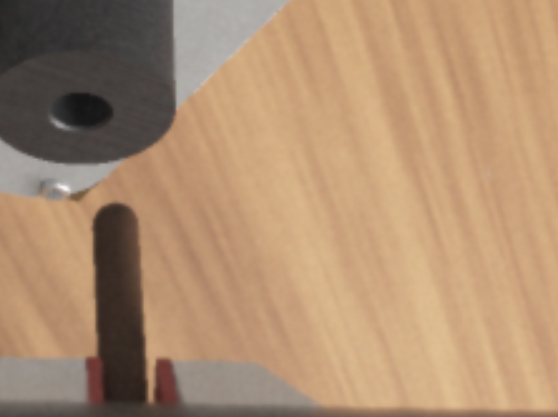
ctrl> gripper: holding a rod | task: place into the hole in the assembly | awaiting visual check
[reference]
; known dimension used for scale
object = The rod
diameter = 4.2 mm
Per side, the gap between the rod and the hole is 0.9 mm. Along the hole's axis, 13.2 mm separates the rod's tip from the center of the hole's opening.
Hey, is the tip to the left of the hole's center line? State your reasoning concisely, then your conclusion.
Tip at [114, 205], hole at [80, 112]
Gap along the axis ≈ 13.2 mm
Pushed straight in, it lands at [114, 86]
Its miss has a component of 34.1 px to the right
Scale that way ≈ 10.21 px/mm
Offset = 34.1 / 10.21 = 3.3 mm
Answer: No
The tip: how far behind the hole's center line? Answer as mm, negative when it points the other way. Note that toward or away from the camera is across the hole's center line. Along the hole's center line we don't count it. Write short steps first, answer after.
Tip at [114, 205], hole at [80, 112]
Gap along the axis ≈ 13.2 mm
Pushed straight in, it lands at [114, 86]
Its miss has a component of 26.5 px toward the viewer
Scale that way ≈ 6.17 px/mm
Offset = 26.5 / 6.17 = 4.3 mm
Answer: -4.3
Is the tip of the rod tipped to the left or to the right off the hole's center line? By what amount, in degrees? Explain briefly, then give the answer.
Tip at [114, 205]
10 mm back along its center line: [119, 306]
If it were straight, that would be at [114, 305]
The difference has a component of 4.7 px to the right
At about 11.47 px/mm, that's 4.7 / 11.47 = 0.4 mm
Its back end leans asin(0.4 / 10) = 2° that way, so its tip points to the left
Answer: 2 degrees left
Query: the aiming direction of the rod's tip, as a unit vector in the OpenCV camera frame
[-0.02, -0.93, 0.37]
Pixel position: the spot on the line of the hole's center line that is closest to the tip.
[78, 228]
